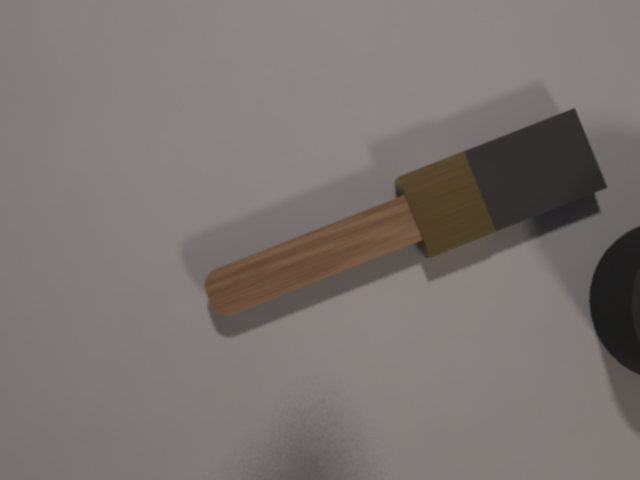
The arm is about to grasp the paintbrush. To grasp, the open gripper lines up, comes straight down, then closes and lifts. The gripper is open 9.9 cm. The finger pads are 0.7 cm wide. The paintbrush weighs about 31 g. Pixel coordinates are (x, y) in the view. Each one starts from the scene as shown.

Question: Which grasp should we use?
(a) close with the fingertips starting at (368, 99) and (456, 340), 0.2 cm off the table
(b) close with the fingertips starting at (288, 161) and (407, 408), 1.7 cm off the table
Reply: (a)
